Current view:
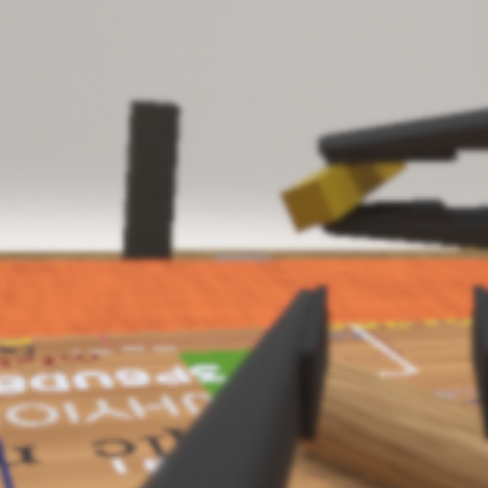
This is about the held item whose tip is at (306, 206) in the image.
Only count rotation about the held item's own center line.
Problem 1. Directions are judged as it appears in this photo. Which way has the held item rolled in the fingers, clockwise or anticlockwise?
Anticlockwise
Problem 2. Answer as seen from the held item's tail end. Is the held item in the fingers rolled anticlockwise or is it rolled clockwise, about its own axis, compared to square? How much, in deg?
Clockwise, 26°
